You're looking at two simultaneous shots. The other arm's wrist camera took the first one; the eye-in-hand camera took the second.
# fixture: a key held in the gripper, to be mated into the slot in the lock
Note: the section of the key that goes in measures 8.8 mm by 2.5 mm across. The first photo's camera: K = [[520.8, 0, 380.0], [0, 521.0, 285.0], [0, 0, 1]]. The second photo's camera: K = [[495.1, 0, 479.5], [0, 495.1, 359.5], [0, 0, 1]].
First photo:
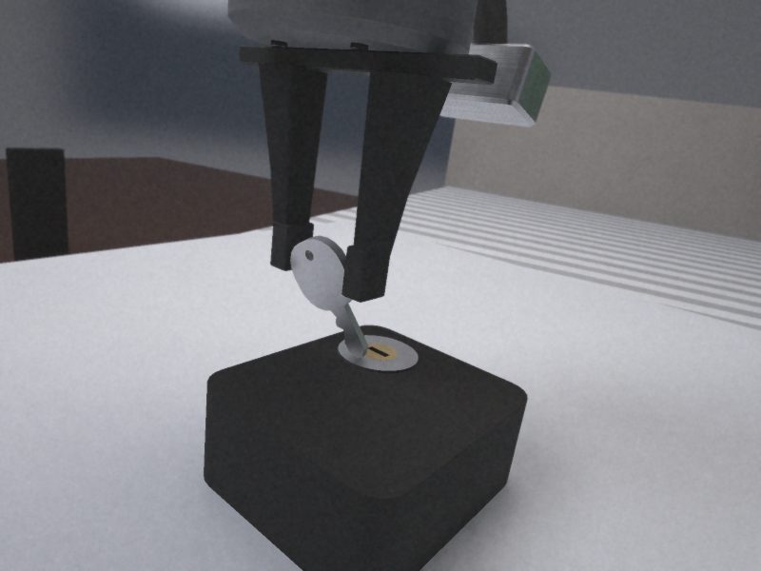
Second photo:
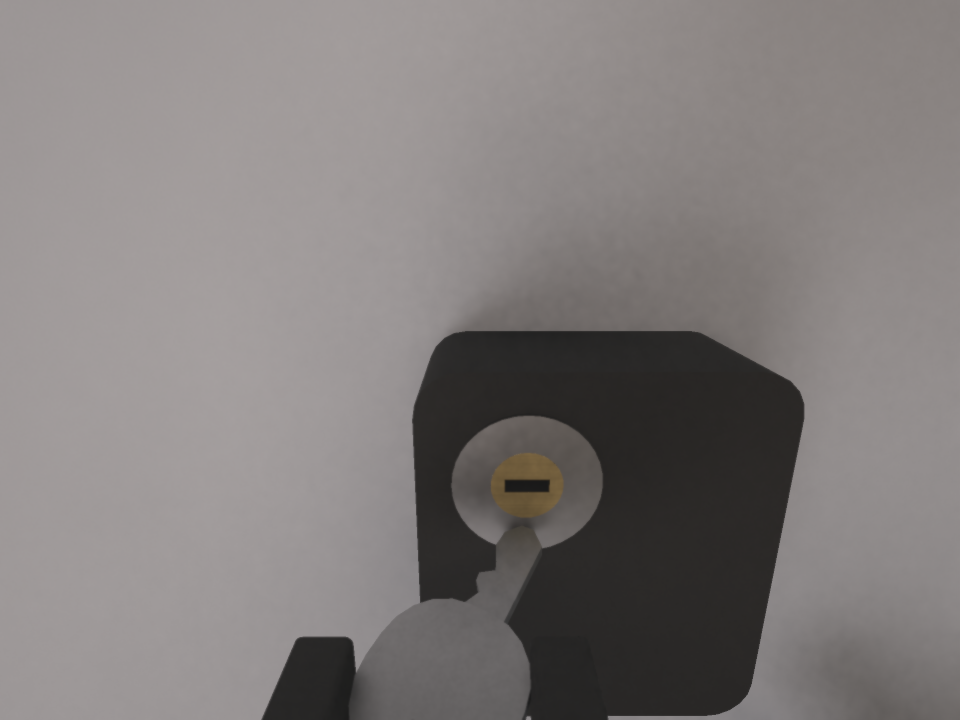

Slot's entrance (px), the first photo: (378, 351)
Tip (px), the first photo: (361, 356)
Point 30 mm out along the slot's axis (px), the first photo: (389, 277)
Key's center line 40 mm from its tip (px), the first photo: (314, 257)
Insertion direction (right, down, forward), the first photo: [-0.13, 0.94, 0.30]
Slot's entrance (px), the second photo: (527, 485)
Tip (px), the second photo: (527, 531)
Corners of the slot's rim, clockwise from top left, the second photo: (504, 479), (549, 479), (549, 492), (504, 492)
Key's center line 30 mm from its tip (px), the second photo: (452, 667)
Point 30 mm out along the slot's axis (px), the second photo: (546, 594)
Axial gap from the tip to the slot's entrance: 0.11 cm
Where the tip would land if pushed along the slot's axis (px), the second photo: (527, 528)
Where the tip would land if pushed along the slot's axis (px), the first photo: (361, 358)

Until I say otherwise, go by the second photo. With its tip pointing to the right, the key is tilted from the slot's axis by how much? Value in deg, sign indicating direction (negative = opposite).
31

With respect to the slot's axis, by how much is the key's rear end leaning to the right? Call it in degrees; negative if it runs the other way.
-31

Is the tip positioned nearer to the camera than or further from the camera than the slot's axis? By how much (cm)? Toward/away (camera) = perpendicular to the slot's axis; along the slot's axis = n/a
Further, 1.00 cm

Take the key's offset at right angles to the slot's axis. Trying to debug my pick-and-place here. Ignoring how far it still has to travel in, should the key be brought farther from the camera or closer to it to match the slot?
Closer

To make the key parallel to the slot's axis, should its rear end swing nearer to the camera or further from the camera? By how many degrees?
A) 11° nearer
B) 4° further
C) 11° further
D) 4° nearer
A

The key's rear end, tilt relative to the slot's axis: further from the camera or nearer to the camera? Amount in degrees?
Further, 11°

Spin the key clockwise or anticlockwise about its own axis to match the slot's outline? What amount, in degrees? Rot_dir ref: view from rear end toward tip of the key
0°

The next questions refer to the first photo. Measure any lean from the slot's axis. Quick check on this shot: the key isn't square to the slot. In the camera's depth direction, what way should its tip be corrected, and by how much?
Away from the camera, 6°

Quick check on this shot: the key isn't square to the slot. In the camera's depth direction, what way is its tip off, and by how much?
Toward the camera, 6°

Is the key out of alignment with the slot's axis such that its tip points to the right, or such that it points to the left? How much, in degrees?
Right, 32°

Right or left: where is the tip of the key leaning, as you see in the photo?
right
